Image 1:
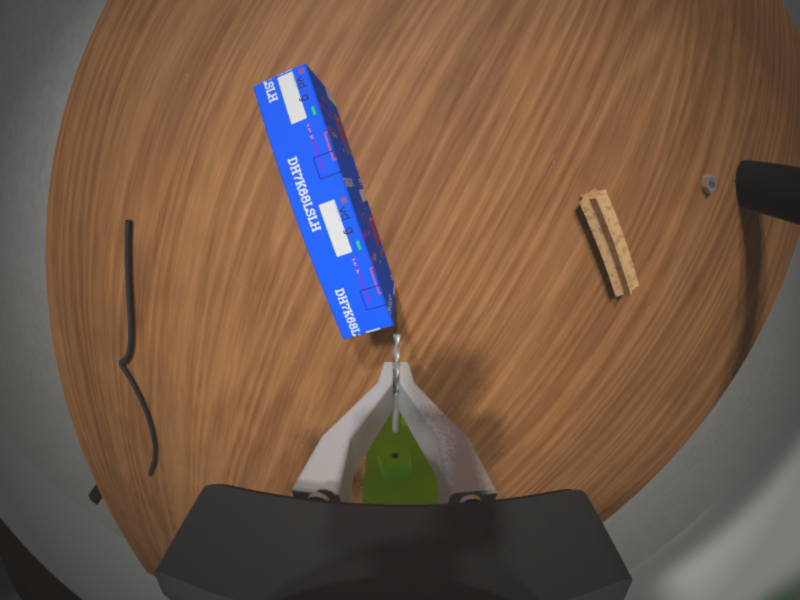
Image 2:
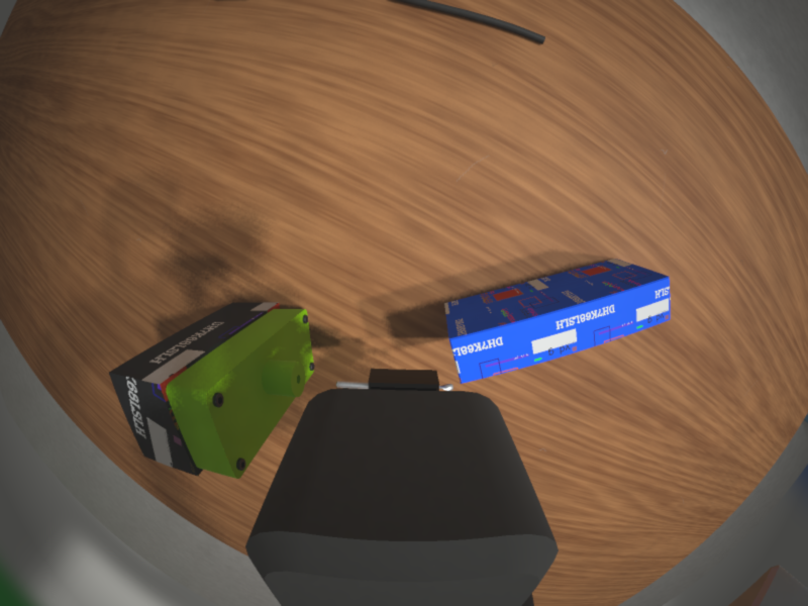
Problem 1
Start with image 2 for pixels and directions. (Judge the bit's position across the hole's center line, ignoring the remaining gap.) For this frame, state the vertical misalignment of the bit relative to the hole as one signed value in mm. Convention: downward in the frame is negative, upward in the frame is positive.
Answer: -1 mm
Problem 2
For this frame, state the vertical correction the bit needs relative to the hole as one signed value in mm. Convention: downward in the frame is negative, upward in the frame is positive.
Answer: +1 mm
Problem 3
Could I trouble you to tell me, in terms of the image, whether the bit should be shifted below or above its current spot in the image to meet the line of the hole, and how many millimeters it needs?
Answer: Above, 1 mm
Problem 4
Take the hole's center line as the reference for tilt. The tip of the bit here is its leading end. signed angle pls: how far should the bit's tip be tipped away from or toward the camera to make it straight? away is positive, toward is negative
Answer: +6°
